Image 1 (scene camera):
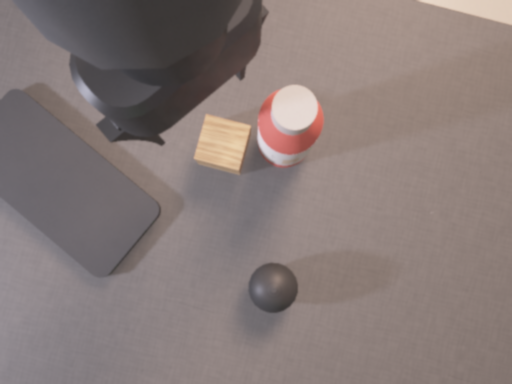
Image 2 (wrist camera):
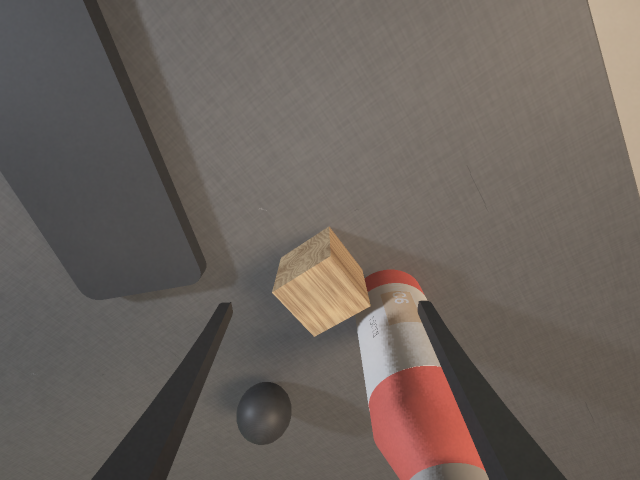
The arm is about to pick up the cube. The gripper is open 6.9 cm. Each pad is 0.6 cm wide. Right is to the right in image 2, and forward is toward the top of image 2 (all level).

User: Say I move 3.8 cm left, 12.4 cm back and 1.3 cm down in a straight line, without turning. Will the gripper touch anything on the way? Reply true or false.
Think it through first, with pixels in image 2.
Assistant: Path of the gripper's tip: [324, 306] to [259, 459]
Height above the table: 6.9 cm to 5.6 cm
After 2.8 cm, a finger hits the bottle at [411, 398].
Answer: true
